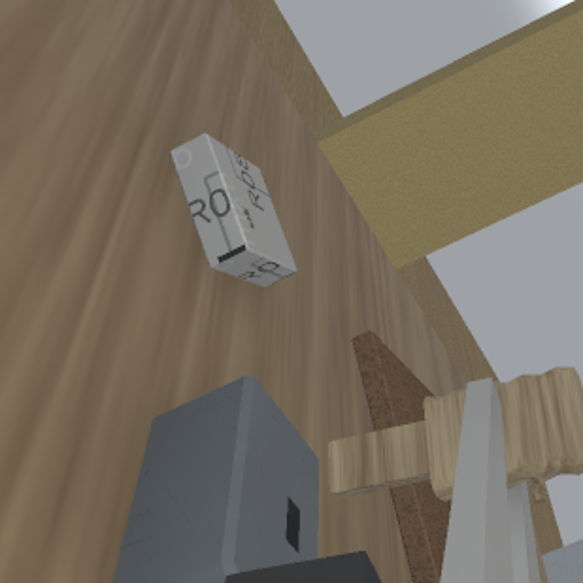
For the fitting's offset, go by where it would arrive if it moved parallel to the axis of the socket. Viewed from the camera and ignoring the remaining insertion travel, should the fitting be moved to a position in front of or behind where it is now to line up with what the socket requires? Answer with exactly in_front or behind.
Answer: behind

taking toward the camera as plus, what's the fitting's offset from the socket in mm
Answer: +3.3 mm

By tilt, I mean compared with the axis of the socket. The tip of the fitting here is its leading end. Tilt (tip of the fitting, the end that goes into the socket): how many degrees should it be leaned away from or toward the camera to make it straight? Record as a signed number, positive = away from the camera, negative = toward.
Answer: -4°

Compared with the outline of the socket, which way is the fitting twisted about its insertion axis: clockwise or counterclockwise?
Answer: It's twisted counterclockwise.

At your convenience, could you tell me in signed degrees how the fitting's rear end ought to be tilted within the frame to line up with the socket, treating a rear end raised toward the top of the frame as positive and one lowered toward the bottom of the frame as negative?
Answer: +10°

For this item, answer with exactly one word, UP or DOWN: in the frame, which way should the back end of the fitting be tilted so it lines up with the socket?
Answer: UP

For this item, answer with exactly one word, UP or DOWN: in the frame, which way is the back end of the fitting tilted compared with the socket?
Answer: DOWN

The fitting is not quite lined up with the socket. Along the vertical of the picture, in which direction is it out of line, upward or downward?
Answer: Upward

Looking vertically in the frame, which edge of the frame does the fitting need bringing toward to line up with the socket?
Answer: The bottom edge

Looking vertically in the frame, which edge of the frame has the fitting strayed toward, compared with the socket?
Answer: The top edge

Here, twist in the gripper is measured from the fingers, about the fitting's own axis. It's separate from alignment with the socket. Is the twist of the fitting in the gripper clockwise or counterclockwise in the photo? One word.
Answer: counterclockwise

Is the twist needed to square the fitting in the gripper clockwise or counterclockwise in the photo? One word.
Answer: clockwise
